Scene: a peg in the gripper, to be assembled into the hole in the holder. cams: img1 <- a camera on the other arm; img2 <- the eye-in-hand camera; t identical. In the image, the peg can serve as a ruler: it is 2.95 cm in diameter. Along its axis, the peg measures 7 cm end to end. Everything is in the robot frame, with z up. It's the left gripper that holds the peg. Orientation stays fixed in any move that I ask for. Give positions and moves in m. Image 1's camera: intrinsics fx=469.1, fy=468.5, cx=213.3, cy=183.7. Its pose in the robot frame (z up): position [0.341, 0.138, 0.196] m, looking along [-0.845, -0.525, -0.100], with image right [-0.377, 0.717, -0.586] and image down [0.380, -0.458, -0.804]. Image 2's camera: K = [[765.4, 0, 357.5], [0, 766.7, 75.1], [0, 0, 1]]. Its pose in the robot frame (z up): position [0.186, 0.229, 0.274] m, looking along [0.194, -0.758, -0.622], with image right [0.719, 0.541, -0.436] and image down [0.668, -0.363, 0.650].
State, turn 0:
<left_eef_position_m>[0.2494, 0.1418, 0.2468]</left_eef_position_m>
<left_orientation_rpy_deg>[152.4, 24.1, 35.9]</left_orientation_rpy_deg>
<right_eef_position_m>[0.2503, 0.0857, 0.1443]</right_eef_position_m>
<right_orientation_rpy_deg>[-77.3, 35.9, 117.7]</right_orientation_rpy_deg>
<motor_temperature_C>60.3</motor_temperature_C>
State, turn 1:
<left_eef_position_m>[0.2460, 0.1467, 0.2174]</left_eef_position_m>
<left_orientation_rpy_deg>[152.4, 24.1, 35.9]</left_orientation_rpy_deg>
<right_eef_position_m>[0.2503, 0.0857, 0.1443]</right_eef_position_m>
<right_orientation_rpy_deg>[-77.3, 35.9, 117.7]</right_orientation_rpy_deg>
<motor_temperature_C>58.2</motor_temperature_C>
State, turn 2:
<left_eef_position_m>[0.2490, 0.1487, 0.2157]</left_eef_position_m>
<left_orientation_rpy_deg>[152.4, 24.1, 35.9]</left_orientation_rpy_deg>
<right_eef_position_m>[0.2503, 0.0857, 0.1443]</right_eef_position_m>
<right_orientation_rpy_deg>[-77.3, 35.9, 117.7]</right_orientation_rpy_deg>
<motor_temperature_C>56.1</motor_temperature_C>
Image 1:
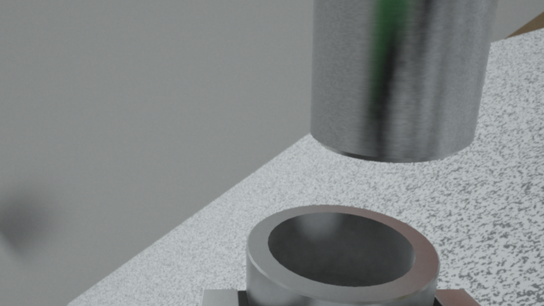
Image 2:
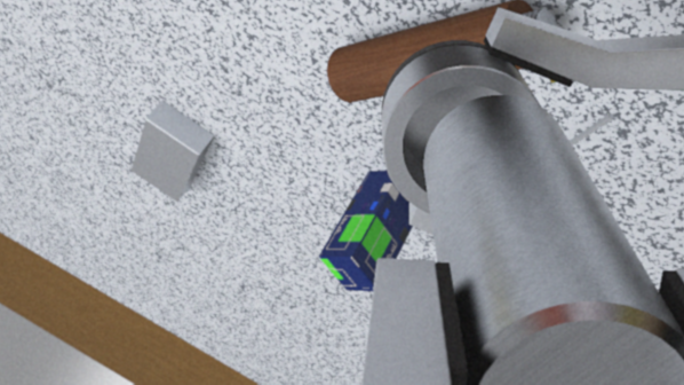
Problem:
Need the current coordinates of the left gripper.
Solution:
[0.2490, 0.1487, 0.2157]
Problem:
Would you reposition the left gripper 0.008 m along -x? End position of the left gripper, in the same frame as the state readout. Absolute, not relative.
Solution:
[0.2410, 0.1487, 0.2157]
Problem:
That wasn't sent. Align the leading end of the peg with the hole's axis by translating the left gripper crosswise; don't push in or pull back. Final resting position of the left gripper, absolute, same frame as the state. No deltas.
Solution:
[0.2518, 0.1432, 0.2199]
